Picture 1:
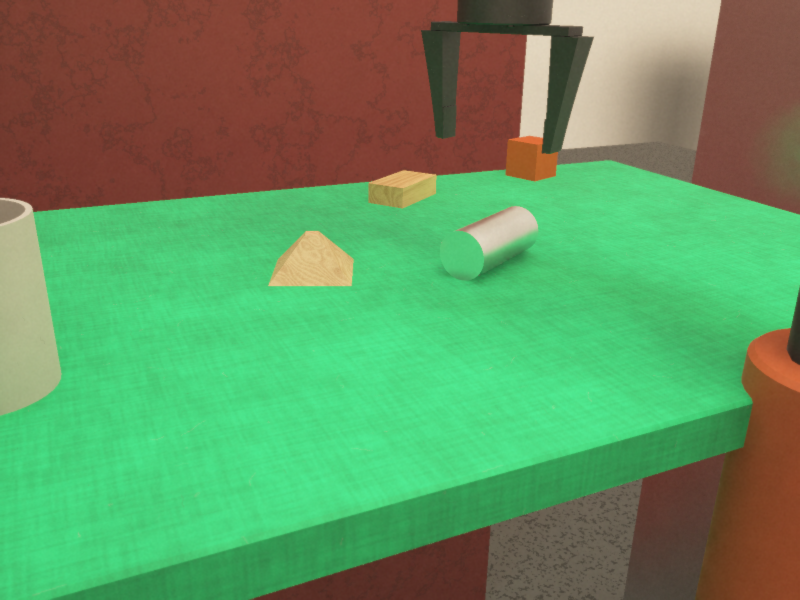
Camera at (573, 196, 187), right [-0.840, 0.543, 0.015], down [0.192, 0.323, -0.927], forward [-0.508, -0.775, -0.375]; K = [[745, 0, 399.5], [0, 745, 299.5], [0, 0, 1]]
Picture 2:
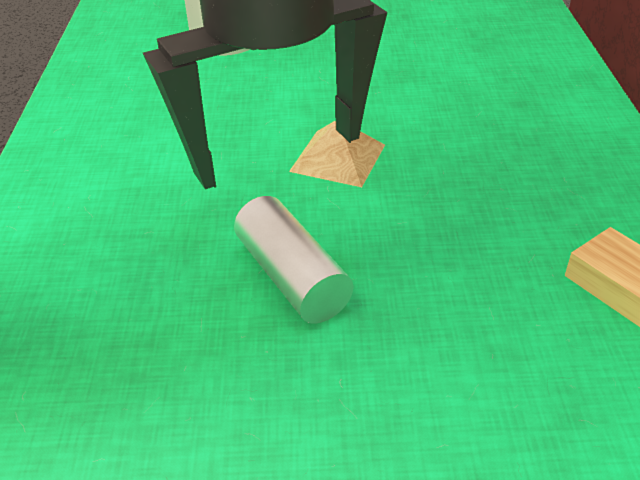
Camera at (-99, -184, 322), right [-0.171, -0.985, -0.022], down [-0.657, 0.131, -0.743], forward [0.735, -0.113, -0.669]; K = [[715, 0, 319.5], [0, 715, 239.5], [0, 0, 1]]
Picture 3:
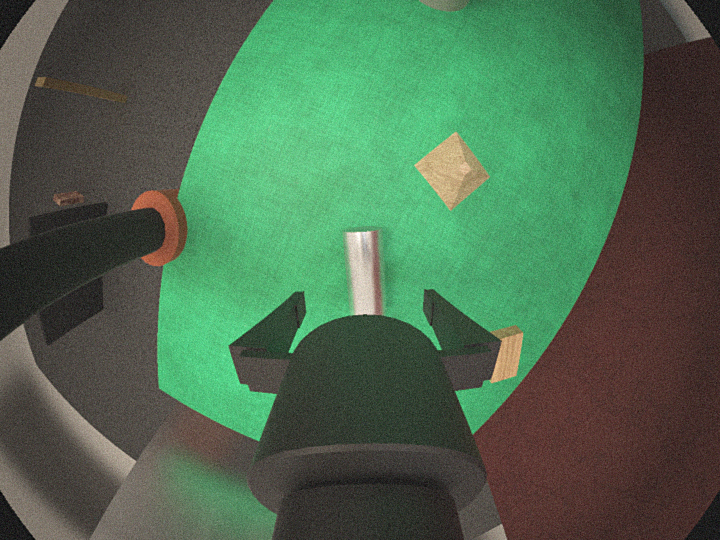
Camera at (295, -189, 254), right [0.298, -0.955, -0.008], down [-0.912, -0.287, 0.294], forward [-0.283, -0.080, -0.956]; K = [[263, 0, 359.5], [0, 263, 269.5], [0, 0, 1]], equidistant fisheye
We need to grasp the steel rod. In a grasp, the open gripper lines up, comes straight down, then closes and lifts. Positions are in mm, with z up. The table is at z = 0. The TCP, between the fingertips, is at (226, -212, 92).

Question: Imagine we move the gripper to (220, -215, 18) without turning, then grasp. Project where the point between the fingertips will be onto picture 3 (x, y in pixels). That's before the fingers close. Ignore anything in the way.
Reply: (364, 276)

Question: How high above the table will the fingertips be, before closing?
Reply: 18 mm

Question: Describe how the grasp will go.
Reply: It's held firmly, and lifts cleanly.

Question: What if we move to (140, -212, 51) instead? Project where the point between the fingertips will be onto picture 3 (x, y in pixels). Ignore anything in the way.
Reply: (336, 362)

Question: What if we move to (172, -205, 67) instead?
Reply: (336, 342)

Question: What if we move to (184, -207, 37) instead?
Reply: (344, 315)

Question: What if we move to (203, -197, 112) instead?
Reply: (329, 338)

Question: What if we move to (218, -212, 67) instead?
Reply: (360, 298)

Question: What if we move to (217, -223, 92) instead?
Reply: (375, 316)

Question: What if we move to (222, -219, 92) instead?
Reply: (371, 309)

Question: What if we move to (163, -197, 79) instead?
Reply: (322, 356)
